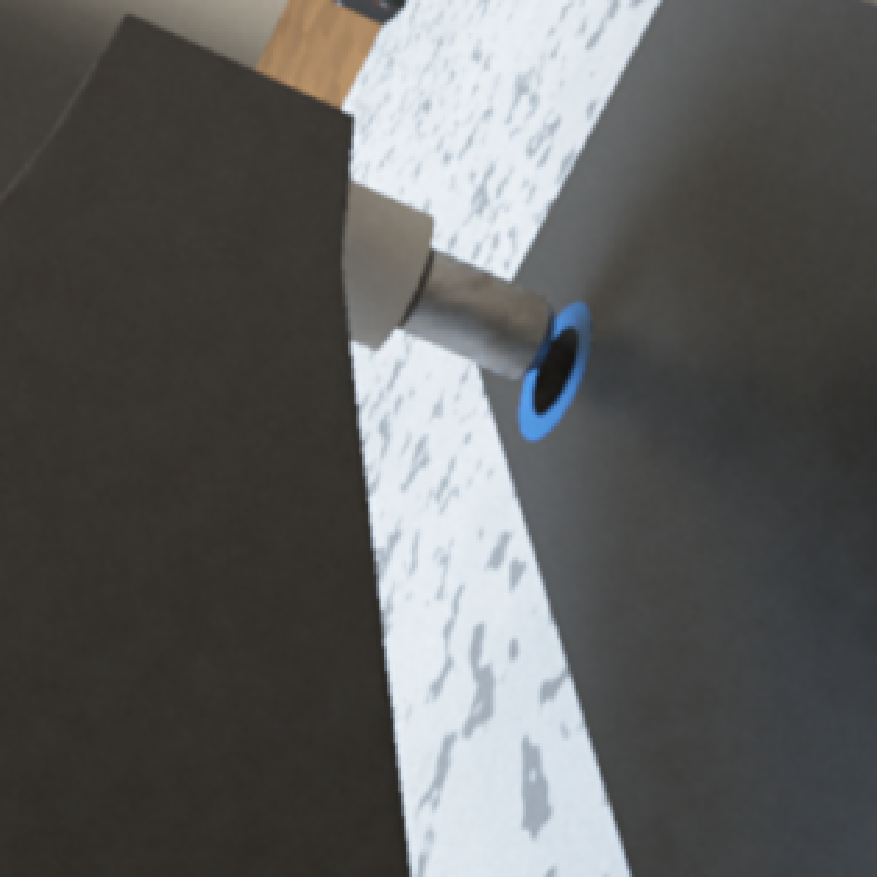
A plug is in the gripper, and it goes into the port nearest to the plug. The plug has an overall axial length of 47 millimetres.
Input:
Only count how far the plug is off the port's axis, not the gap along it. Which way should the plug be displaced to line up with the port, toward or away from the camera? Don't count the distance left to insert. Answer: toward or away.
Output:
away

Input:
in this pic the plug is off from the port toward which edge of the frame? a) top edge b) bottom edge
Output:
a

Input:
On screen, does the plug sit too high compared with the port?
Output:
Yes
